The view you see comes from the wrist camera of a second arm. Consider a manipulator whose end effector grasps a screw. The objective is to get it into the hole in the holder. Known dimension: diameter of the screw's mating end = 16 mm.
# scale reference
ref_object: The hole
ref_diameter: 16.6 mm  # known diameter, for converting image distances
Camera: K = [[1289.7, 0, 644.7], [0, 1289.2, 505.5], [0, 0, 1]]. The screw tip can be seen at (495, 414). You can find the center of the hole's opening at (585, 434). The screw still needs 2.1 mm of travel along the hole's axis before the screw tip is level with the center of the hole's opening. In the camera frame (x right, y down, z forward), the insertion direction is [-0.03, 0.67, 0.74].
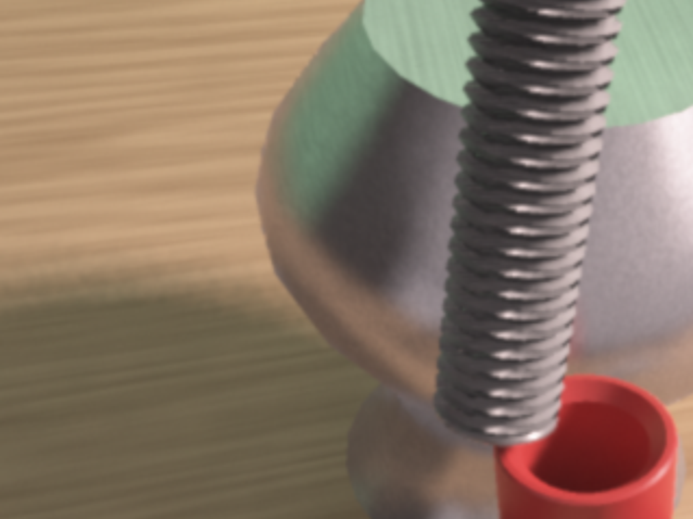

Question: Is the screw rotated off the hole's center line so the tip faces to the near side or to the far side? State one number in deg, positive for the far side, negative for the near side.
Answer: -12
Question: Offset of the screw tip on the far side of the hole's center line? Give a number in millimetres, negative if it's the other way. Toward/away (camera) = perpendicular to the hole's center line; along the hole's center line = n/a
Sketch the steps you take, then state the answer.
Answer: Tip at (495, 414), hole at (585, 434)
Gap along the axis ≈ 2.1 mm
Pushed straight in, it lands at (496, 426)
Its miss has a component of 12.1 px to the far side
Scale that way ≈ 5.58 px/mm
Offset = 12.1 / 5.58 = 2.2 mm
Answer: 2.2
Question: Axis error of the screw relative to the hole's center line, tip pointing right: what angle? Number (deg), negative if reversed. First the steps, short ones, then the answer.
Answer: Tip at (495, 414)
30 mm back along its center line: (525, 185)
If it were straight, that would be at (478, 211)
The difference has a component of 46.4 px right
At about 9.19 px/mm, that's 46.4 / 9.19 = 5.0 mm
Its back end leans asin(5.0 / 30) = 10° that way, so its tip points left
Answer: -10
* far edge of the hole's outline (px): (581, 389)
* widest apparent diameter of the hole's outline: 132 px
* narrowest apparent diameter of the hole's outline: 93 px
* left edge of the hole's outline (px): (519, 437)
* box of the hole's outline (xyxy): [519, 389, 651, 482]
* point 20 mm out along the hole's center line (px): (583, 309)
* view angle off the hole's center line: 45°
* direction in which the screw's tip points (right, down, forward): [-0.18, 0.81, 0.56]
